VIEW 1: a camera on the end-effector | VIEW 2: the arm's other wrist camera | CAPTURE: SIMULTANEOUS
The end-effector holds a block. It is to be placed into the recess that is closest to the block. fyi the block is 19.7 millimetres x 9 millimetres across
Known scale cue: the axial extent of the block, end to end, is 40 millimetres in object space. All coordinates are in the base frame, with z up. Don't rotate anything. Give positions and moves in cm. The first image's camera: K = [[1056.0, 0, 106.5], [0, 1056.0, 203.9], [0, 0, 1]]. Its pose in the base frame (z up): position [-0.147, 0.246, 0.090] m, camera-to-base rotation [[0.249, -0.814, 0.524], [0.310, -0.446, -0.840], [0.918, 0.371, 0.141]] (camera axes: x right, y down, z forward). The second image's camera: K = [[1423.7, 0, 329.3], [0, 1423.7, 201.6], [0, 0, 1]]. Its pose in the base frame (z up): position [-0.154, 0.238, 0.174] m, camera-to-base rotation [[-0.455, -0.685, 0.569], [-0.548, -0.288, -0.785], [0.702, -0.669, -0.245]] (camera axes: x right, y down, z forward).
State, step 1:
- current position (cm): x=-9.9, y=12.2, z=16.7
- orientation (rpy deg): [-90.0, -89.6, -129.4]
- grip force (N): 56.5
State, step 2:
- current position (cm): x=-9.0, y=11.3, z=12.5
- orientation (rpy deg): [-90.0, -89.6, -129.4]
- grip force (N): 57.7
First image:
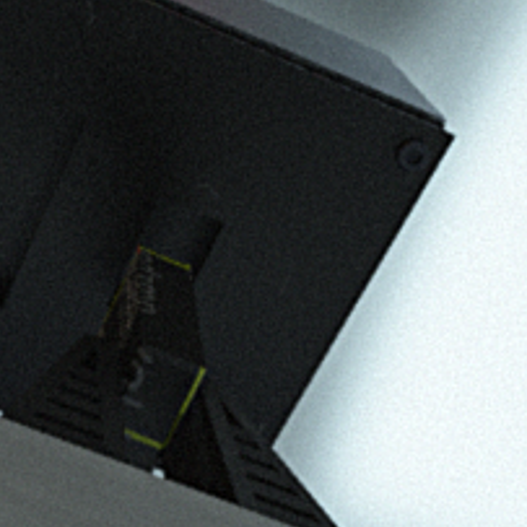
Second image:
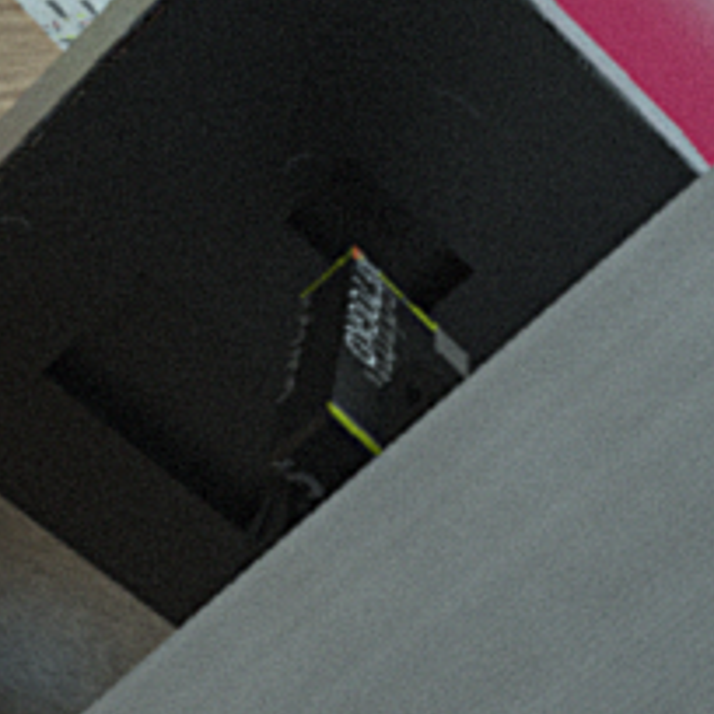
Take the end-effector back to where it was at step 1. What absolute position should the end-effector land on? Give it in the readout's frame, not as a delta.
x=-9.9, y=12.2, z=16.7
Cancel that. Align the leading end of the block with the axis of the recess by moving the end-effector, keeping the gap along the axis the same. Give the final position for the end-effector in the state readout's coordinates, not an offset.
x=-8.8, y=11.6, z=12.8
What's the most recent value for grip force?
57.7 N
